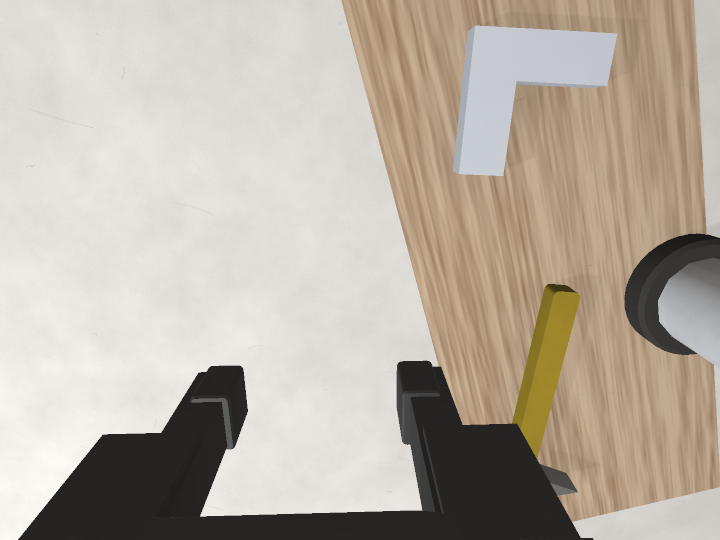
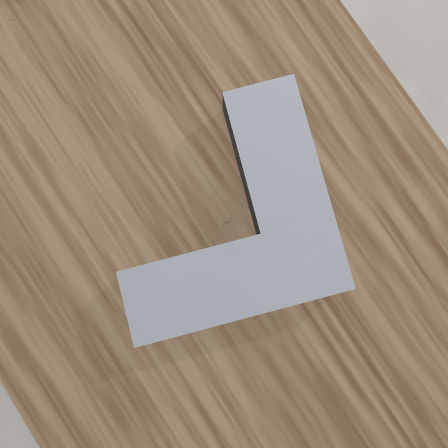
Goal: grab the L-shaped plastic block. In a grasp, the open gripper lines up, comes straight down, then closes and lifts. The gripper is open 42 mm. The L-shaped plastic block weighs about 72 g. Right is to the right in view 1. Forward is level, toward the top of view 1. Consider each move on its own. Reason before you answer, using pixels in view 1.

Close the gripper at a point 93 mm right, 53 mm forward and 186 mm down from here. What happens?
Open fingertips: [450, 154] and [515, 153]
Their height above the table: 22 mm
Way in: clear.
Between the pads: nothing. They close 3 mm short of it.
Answer: The fingers miss it, and close on air.

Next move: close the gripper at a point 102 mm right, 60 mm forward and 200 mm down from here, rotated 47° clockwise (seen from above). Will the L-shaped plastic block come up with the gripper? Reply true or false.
Open fingertips: [471, 117] and [511, 164]
Their height above the table: 8 mm
Way in: a finger hits the L-shaped plastic block at [466, 123].
Answer: false
